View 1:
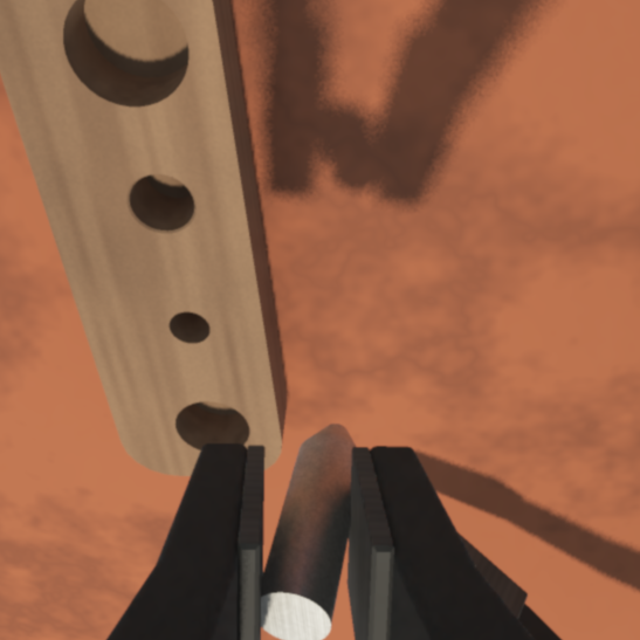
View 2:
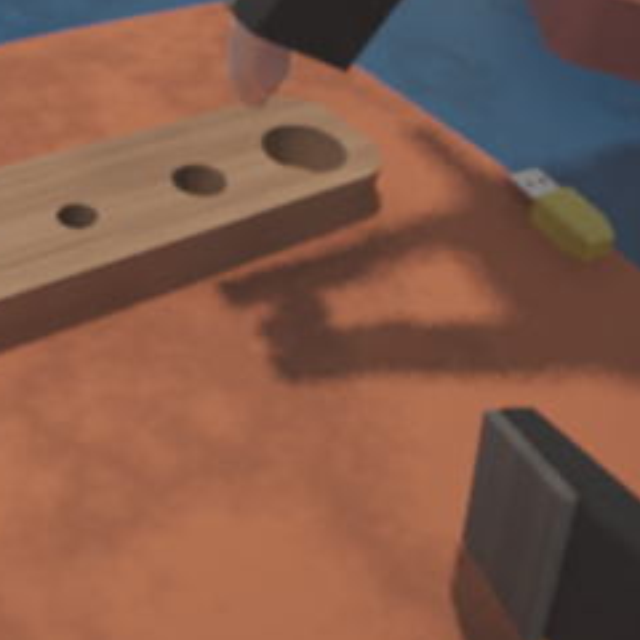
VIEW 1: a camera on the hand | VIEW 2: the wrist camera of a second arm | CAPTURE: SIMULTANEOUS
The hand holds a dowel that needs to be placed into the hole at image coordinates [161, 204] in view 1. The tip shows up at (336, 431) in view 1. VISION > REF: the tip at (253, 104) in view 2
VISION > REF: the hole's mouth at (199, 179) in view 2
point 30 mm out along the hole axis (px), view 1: (122, 302)
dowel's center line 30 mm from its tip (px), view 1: (297, 593)
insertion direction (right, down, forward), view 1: [0.09, -0.60, 0.79]
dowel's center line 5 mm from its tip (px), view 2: (257, 75)
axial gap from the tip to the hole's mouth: 41.7 mm
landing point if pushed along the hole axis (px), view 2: (222, 294)
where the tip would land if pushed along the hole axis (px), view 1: (345, 273)
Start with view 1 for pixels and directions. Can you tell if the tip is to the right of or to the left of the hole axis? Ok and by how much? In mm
right, 37.6 mm
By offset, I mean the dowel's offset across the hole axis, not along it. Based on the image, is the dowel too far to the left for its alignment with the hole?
No
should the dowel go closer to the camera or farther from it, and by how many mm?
closer to the camera, 7.0 mm
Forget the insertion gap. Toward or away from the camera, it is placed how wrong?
Too far away from the camera
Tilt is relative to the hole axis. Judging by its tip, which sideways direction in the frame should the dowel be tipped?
Left
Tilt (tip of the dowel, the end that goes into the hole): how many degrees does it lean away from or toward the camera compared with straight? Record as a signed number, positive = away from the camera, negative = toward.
2°
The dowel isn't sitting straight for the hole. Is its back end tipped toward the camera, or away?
Toward
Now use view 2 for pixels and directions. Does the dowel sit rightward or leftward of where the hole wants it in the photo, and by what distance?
Rightward, 8.0 mm
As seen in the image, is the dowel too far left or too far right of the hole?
Too far right
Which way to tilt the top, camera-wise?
Toward the camera.
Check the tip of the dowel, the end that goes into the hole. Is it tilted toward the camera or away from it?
Toward the camera
